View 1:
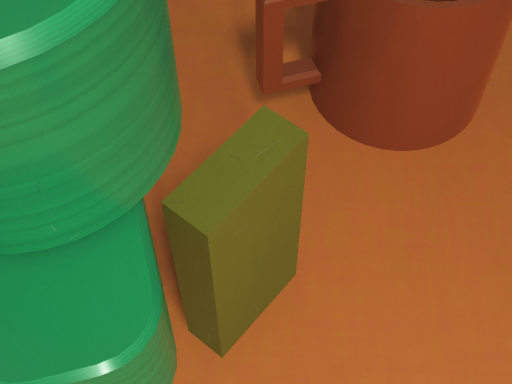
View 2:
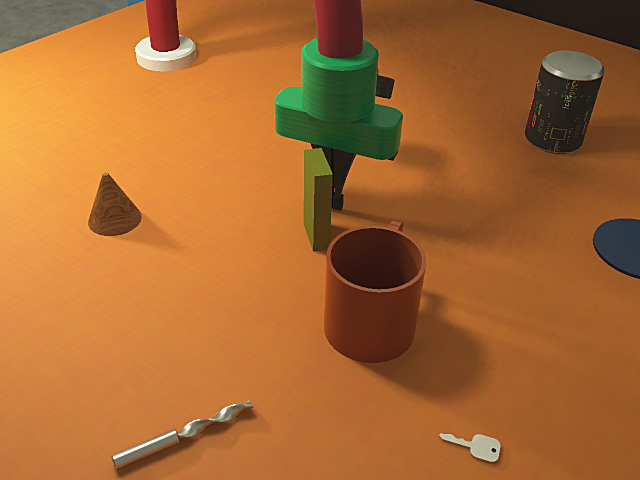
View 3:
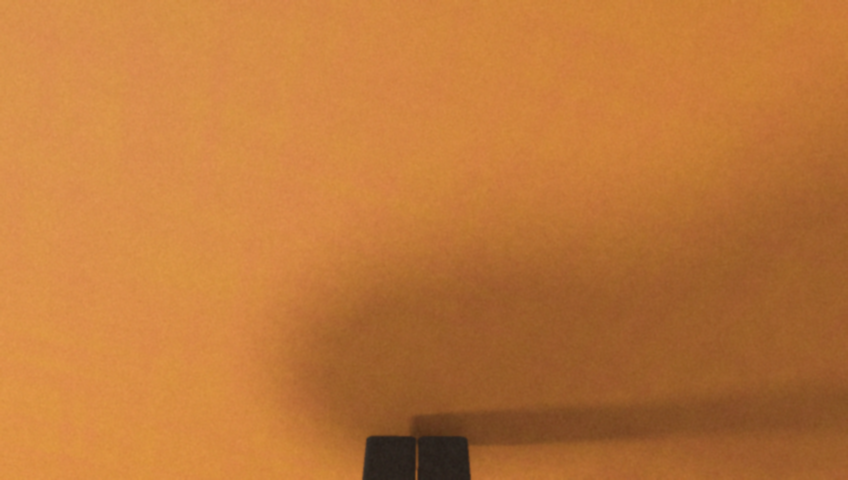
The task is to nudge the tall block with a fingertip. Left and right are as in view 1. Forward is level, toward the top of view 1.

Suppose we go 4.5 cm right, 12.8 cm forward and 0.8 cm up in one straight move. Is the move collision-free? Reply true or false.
false
